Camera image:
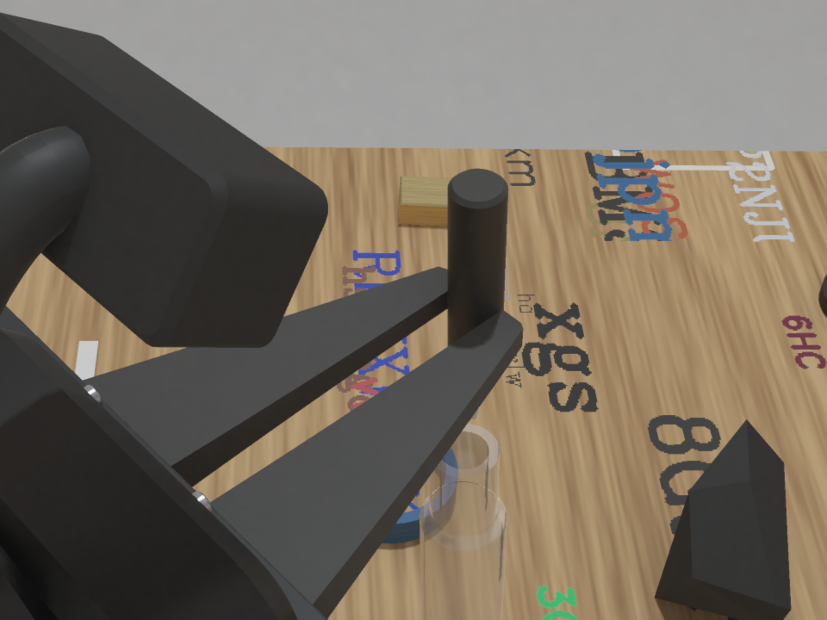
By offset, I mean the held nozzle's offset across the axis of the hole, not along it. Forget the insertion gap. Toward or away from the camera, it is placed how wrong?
Too far away from the camera

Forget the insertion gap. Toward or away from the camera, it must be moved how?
Toward the camera

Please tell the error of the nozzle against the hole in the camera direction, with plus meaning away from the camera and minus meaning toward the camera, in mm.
+1 mm

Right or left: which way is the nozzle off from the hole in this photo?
It's off to the right.
